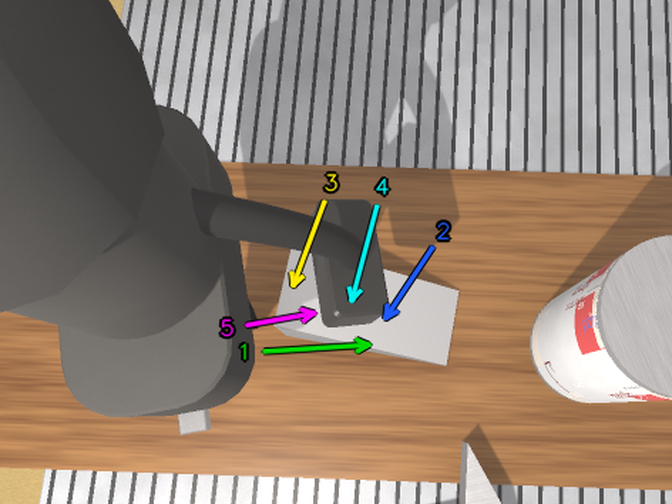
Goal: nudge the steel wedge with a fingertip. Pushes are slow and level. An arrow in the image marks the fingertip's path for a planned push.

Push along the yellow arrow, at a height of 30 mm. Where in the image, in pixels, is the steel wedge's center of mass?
(349, 305)

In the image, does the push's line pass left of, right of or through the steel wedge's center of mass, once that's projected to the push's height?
Left of it

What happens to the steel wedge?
It slides, and turns counterclockwise by about 25° (seen from above).
